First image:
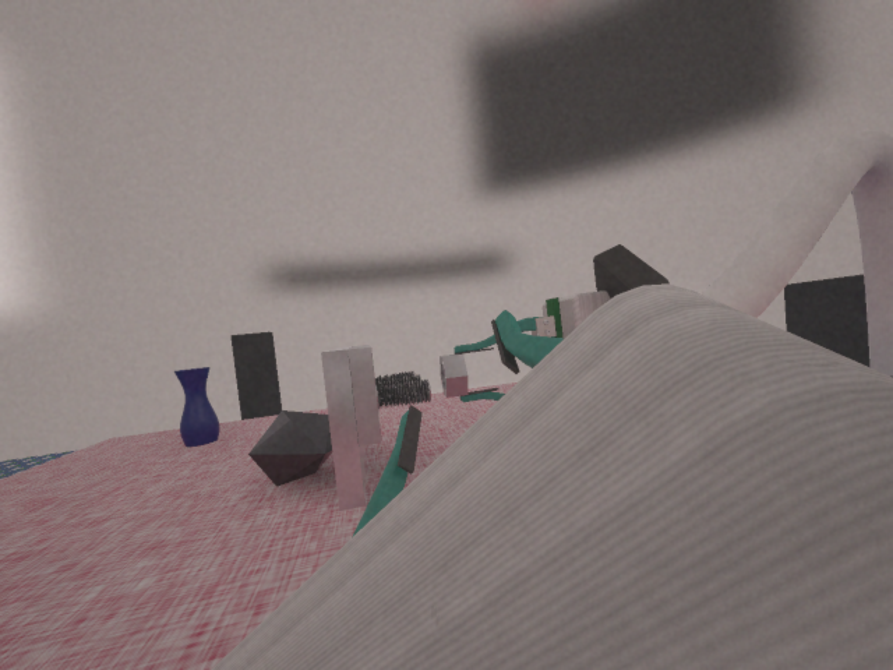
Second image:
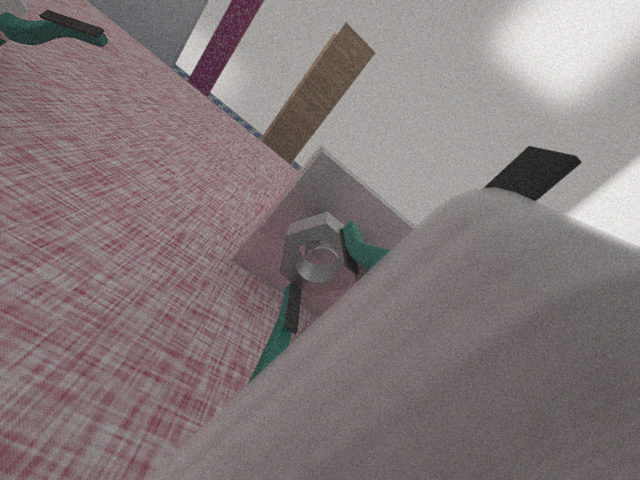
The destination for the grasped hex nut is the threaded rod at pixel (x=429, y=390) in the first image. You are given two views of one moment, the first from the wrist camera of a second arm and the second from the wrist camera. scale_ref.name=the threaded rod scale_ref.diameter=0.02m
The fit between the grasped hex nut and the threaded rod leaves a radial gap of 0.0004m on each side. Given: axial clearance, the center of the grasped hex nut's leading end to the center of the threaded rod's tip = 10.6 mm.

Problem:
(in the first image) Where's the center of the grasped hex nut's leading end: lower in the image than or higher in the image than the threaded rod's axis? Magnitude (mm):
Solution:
Higher, 9.9 mm
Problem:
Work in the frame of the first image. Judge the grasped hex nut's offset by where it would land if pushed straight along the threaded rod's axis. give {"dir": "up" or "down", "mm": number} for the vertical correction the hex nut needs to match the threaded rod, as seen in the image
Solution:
{"dir": "down", "mm": 9.9}
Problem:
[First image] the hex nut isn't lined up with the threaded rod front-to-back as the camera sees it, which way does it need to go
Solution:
back, away from the camera
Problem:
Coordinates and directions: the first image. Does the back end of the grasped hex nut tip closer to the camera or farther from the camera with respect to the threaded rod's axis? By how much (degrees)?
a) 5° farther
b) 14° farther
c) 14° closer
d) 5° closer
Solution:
d
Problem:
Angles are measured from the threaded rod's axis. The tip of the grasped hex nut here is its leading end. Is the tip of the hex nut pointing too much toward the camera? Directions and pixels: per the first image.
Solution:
No
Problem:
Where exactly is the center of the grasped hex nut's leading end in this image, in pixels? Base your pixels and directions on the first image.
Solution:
(442, 376)
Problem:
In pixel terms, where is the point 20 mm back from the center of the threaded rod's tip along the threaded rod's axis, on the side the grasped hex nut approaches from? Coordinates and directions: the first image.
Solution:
(452, 387)
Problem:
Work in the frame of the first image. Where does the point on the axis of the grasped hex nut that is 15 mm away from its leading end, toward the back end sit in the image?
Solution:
(461, 374)
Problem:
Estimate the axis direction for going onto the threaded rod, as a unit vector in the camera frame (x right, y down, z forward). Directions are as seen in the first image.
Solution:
[-0.96, 0.11, -0.24]
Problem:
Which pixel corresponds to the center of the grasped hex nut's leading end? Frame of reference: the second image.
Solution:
(320, 246)
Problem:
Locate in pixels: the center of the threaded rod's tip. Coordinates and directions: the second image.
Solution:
(321, 263)
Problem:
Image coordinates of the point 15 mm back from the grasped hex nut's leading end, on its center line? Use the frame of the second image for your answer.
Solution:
(318, 260)
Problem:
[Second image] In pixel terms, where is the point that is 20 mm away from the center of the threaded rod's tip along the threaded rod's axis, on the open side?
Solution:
(322, 283)
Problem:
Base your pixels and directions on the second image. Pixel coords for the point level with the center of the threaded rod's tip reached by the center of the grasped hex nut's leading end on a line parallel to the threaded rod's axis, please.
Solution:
(320, 237)
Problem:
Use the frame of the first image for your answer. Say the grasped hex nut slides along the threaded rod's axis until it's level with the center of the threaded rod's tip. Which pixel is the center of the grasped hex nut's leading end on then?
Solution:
(429, 377)
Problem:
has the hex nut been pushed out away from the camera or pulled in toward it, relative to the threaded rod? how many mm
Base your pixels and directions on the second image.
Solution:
pulled in toward the camera, 15.6 mm
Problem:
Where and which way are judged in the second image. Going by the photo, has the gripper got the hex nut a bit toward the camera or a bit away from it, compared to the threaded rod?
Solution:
A bit toward the camera, 15.6 mm.
